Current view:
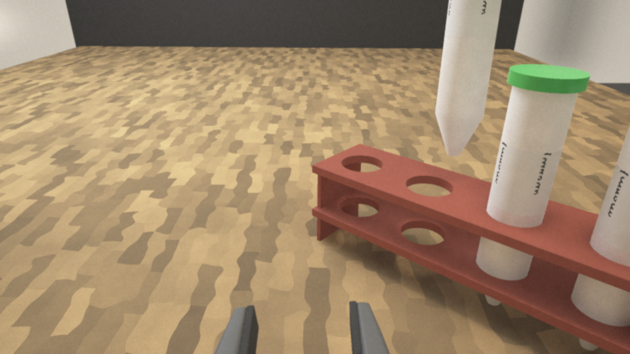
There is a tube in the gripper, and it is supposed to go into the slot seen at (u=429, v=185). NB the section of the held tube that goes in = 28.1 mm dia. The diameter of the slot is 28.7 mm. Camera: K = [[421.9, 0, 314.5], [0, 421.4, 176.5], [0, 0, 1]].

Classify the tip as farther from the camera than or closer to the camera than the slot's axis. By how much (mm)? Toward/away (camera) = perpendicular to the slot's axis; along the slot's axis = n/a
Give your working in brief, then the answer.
Tip at x=453, y=155, slot at x=429, y=185
Gap along the axis ≈ 16.0 mm
Pushed straight in, it lands at x=449, y=178
Its miss has a component of 9.9 px farther from the camera
Scale that way ≈ 0.67 px/mm
Offset = 9.9 / 0.67 = 14.8 mm
=> Farther, 14.8 mm
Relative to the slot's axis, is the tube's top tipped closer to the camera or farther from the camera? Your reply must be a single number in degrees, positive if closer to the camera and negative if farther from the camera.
-12
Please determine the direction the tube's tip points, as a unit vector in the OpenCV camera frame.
[-0.05, 0.97, 0.25]
